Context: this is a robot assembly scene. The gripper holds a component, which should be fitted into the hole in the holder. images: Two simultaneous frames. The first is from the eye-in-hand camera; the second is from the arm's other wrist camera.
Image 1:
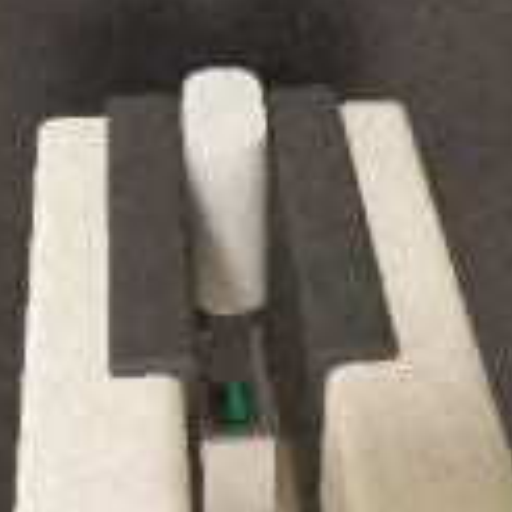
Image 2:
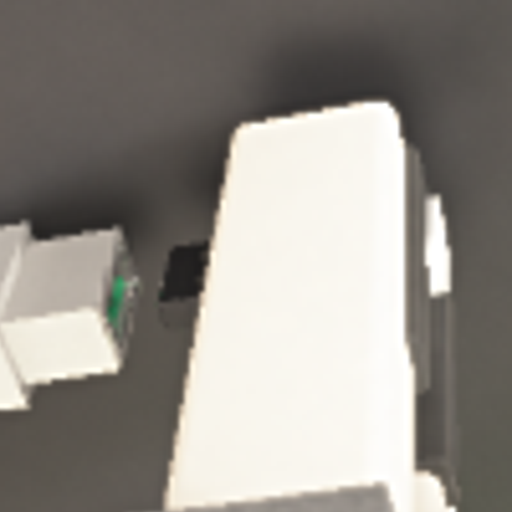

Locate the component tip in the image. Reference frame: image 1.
[227, 344]
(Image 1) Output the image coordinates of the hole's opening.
[227, 381]
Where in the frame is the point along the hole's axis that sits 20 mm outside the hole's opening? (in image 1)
[226, 257]
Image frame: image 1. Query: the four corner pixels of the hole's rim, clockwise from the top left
[203, 343], [243, 340], [253, 423], [210, 426]
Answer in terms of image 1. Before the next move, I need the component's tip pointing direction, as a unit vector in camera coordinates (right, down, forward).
[0.02, 0.84, 0.54]
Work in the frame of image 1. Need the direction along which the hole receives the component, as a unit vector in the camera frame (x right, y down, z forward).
[0.01, 0.84, 0.54]
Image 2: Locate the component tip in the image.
[168, 289]
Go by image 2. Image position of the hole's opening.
[121, 296]
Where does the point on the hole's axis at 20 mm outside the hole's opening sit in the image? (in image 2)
[275, 272]
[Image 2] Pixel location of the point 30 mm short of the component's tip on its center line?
[405, 249]
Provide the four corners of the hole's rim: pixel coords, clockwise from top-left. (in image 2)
[123, 252], [135, 283], [119, 342], [106, 311]
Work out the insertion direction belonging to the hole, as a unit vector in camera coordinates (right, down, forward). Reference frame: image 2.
[-0.98, 0.15, 0.12]
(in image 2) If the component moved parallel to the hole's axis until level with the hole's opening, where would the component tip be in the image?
[121, 296]
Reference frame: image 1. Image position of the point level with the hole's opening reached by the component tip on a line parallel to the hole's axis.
[227, 380]
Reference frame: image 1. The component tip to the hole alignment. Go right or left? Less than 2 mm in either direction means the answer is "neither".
neither
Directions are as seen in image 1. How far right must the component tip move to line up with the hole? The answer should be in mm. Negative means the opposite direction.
0.0
